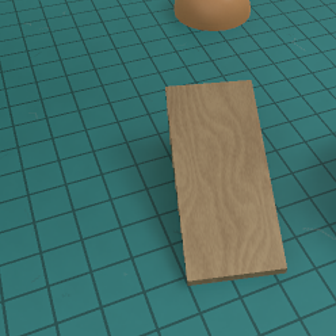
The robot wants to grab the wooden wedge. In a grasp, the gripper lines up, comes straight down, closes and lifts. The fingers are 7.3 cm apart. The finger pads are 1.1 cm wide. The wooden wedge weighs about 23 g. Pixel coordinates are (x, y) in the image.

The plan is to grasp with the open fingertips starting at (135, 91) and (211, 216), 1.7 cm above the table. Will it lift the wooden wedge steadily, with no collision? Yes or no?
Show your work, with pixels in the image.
Way in: clear.
The fingers overlap it by 0.9 cm from their tips.
They meet a corner or a slope.
That's too steep for friction to hold.
Answer: No
